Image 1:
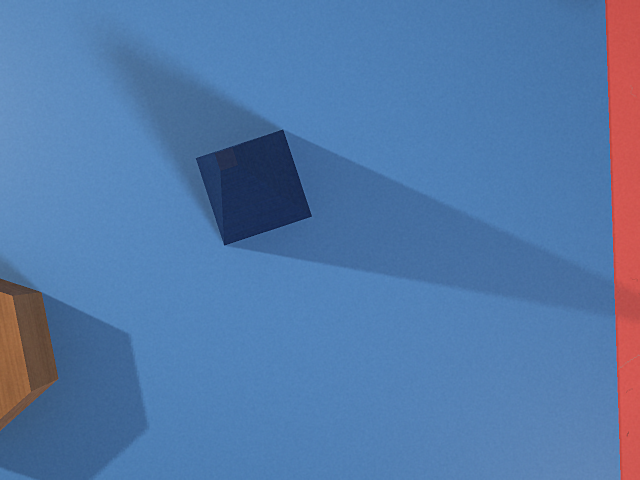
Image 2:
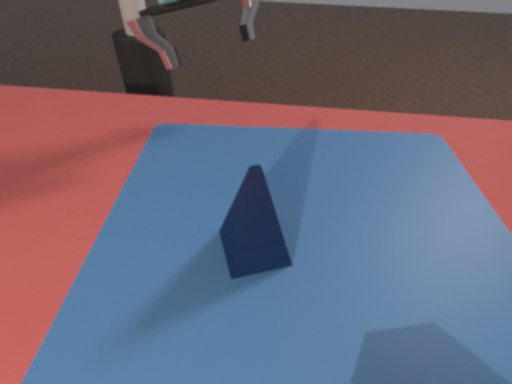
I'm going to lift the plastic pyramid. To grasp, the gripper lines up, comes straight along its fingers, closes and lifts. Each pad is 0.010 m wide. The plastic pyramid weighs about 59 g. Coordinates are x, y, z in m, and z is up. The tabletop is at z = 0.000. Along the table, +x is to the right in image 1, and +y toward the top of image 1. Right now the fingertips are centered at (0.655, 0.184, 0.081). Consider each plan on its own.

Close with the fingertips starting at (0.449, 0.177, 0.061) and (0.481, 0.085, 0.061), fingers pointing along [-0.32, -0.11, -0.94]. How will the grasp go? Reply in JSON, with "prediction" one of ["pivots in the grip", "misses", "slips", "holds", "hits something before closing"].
{"prediction": "holds"}

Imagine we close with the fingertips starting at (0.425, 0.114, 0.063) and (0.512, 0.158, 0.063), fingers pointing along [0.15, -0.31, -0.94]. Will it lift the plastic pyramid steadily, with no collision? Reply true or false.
true

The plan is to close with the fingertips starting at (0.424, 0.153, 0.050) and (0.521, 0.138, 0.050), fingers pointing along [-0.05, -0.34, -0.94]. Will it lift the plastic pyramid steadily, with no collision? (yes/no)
no

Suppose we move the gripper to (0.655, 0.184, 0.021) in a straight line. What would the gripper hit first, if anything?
Nothing

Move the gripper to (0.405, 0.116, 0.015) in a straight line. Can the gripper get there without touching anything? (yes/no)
no

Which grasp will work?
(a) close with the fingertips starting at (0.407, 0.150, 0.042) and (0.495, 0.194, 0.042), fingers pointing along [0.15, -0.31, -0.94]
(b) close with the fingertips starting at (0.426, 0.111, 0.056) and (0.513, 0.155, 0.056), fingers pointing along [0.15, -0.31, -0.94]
(b)

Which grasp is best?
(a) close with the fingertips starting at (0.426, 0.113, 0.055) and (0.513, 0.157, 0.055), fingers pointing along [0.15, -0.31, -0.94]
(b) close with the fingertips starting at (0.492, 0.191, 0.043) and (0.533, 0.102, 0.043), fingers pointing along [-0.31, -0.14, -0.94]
(a)

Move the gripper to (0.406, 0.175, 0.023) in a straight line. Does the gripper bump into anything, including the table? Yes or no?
Yes

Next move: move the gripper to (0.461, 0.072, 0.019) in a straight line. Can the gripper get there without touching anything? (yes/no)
no
